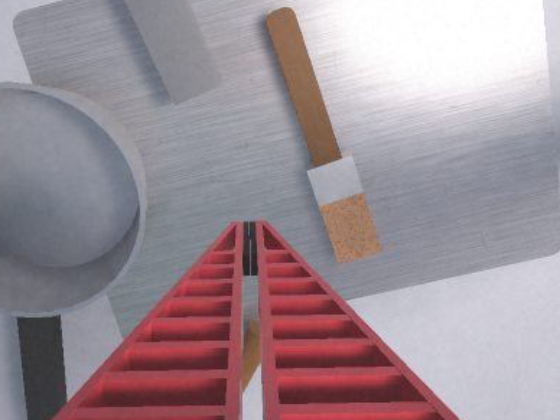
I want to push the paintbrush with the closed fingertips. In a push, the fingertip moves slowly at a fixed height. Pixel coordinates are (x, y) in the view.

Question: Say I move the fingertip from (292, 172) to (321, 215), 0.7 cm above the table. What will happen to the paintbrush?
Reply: It slides along with almost no turn.
